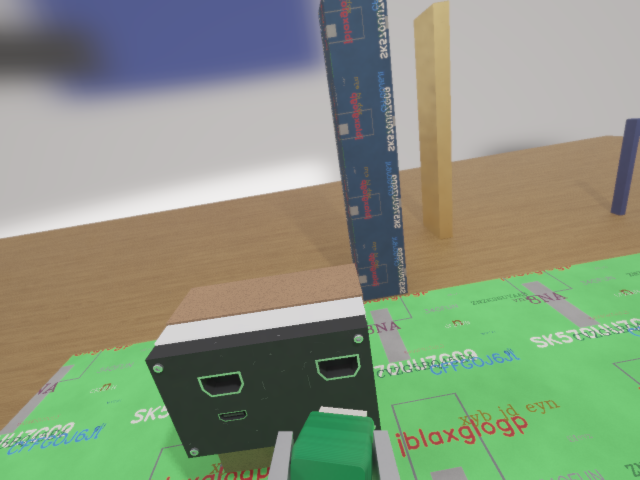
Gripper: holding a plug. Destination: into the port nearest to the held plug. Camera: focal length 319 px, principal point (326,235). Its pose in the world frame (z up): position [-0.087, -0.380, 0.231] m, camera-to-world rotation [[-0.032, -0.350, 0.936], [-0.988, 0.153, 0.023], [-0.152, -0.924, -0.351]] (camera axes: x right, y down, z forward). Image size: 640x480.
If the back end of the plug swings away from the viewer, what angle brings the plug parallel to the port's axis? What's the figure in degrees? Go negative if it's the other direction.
26
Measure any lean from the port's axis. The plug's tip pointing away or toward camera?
away
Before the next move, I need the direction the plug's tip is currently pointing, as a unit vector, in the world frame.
[0.88, -0.14, -0.45]
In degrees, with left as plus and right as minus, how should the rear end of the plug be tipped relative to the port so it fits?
-10°
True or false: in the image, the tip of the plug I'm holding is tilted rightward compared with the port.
True
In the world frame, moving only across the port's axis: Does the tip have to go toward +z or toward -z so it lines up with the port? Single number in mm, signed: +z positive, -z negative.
0.8
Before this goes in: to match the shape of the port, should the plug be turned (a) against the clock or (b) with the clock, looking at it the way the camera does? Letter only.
a
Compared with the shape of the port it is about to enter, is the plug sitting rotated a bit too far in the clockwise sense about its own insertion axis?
Yes
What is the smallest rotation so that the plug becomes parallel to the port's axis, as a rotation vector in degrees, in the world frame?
[0, -27, 9]
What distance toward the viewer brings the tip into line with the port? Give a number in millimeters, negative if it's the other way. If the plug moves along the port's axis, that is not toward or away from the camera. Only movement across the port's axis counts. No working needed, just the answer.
0.8
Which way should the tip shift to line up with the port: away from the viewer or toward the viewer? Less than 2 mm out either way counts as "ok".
ok
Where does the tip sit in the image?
(343,422)
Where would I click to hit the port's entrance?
(338,367)
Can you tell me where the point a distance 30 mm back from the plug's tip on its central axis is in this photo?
(332,465)
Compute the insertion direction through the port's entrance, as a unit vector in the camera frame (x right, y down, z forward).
[-0.03, -0.35, 0.94]
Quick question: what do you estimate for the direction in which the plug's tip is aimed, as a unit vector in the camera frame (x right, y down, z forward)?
[0.18, 0.08, 0.98]
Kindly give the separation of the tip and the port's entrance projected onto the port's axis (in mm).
31.0 mm
